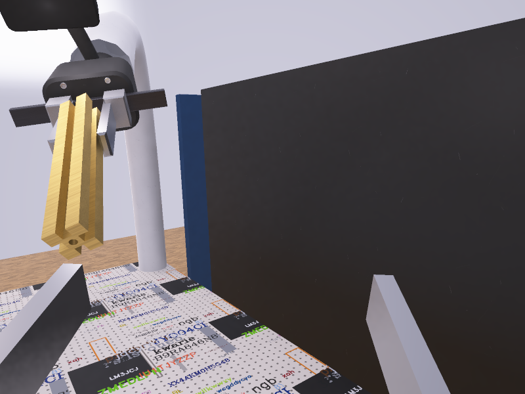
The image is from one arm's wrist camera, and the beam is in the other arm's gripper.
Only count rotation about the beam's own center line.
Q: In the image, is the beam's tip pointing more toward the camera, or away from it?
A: Toward

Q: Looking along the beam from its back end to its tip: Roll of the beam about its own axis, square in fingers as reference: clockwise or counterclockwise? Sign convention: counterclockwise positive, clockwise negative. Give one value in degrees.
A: -18
